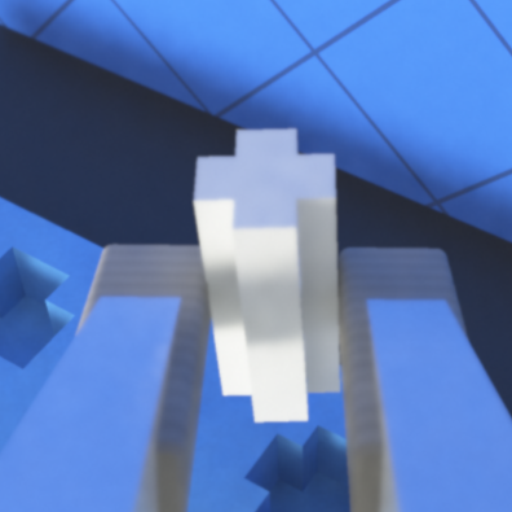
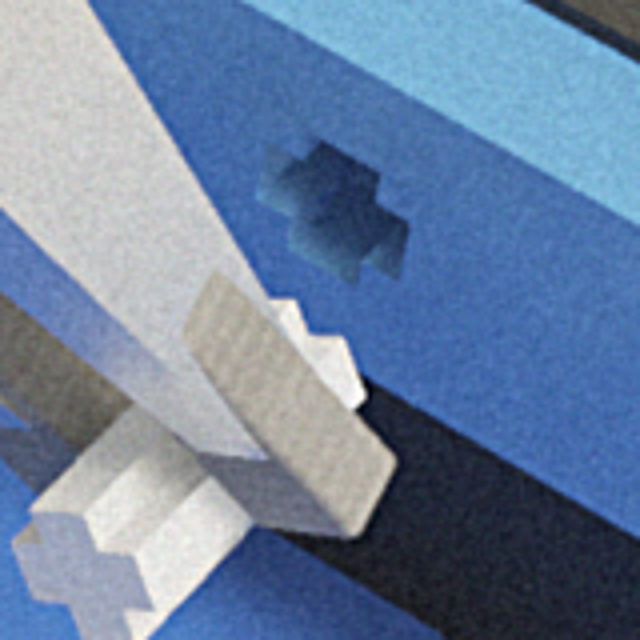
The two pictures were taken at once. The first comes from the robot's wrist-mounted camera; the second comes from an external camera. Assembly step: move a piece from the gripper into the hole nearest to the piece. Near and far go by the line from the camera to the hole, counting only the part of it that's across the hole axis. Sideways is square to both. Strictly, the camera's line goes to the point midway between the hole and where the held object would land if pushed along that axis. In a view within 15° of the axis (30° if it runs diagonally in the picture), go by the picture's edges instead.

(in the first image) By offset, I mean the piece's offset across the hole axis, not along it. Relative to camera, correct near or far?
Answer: Near
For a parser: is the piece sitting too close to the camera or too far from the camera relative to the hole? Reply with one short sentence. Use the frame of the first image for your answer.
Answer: It is too far from the camera.
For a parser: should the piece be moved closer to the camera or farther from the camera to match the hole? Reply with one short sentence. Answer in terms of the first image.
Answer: It should be moved closer to the camera.
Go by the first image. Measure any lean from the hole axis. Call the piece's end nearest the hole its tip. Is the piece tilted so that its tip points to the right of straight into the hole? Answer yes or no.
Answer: yes
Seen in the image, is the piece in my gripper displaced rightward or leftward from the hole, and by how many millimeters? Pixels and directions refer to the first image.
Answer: Leftward, 2.9 mm
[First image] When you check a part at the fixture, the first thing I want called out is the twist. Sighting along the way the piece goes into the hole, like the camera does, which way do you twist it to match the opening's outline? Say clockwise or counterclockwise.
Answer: clockwise
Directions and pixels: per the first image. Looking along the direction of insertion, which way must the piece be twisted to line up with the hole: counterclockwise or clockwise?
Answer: clockwise
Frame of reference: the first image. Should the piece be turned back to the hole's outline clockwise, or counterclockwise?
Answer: clockwise
